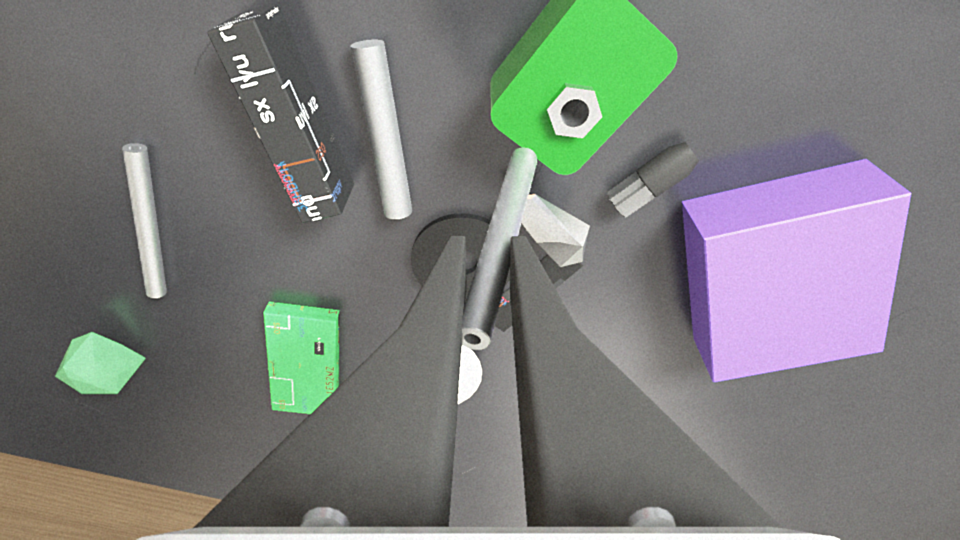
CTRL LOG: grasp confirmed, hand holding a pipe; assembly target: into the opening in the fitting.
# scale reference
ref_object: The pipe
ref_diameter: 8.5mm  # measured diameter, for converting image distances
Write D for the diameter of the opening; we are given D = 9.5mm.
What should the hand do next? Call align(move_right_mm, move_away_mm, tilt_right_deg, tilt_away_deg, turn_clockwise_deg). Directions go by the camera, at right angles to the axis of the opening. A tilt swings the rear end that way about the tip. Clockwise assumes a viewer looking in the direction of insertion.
align(19.2, -6.8, 15, -7, 0)
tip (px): (524, 158)
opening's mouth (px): (574, 113)
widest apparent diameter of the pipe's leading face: 26 px
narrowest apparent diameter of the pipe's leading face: 22 px
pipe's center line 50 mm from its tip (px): (493, 265)
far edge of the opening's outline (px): (577, 126)
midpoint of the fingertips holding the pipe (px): (487, 263)
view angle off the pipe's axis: 35°
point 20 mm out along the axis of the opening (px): (583, 136)
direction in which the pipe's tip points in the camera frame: [0.21, -0.70, 0.68]

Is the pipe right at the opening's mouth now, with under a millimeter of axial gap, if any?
no
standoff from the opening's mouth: 9.1 mm
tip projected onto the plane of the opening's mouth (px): (522, 147)
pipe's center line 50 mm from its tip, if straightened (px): (535, 240)
